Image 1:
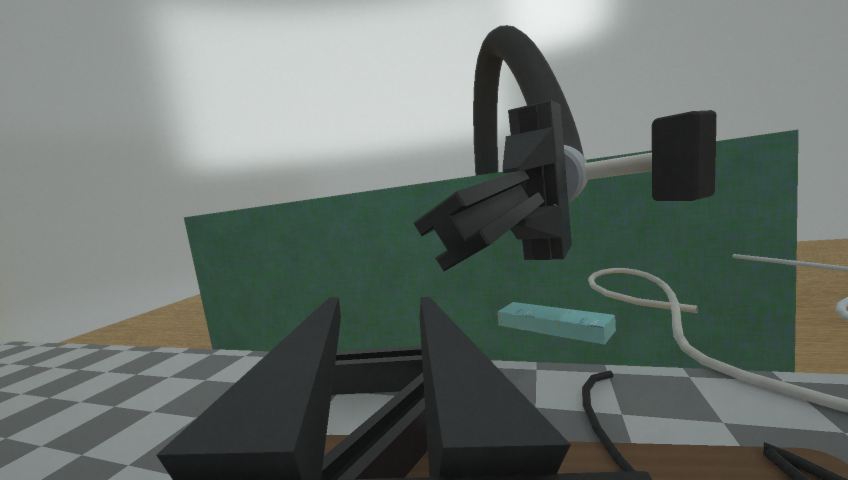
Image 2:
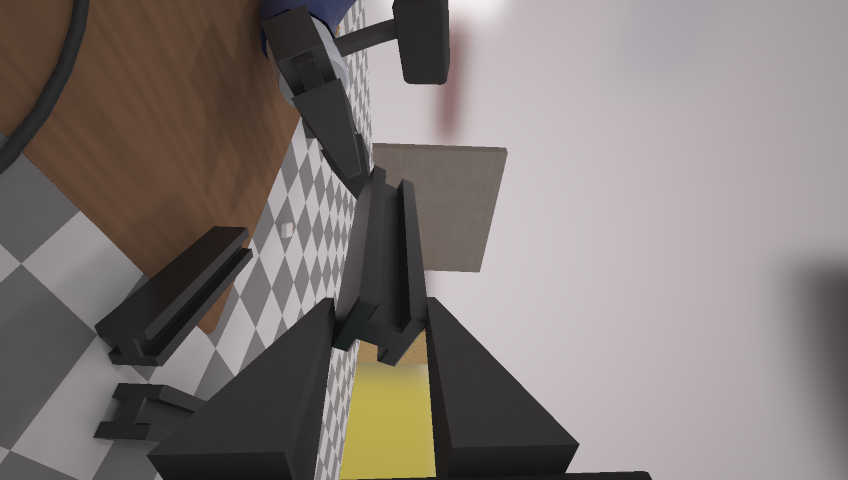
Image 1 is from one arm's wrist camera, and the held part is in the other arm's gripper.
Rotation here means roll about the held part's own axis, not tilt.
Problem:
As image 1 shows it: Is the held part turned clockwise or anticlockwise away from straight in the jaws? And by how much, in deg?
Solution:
anticlockwise, 26.7 degrees

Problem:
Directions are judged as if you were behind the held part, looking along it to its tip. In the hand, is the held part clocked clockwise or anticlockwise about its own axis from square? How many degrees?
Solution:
clockwise, 26.7 degrees

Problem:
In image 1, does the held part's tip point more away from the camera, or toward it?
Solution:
toward
